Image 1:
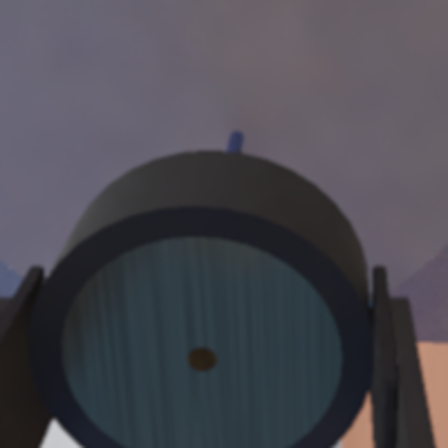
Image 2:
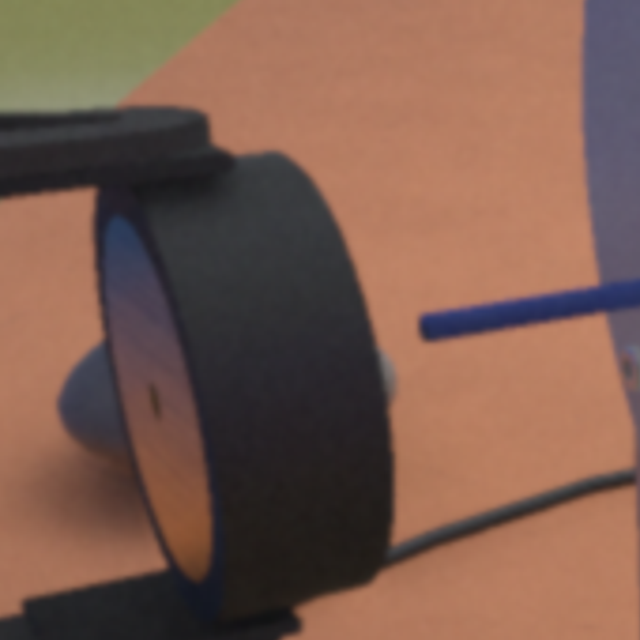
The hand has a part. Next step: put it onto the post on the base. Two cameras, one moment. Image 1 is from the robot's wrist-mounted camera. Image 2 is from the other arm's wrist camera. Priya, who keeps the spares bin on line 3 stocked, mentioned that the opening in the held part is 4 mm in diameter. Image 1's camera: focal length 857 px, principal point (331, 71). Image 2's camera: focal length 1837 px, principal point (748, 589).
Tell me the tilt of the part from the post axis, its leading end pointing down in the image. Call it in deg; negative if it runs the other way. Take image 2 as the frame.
0
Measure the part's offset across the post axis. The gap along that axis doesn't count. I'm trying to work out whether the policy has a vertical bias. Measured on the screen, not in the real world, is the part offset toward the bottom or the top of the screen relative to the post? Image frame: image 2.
Bottom
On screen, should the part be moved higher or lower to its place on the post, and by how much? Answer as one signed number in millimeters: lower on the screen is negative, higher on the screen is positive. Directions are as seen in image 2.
+2.8 mm
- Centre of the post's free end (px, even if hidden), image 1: (209, 246)
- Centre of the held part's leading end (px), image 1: (217, 285)
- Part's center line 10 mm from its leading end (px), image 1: (209, 326)
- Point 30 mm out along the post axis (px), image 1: (179, 367)
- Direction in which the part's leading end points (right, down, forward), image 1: [0.00, -0.34, 0.94]
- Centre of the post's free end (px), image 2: (421, 329)
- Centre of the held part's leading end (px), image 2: (320, 372)
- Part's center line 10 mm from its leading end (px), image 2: (225, 389)
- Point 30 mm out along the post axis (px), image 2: (137, 376)
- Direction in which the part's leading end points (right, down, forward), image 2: [0.87, -0.22, 0.44]
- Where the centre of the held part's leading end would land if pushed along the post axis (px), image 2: (424, 354)
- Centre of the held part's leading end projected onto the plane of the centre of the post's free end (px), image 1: (226, 245)
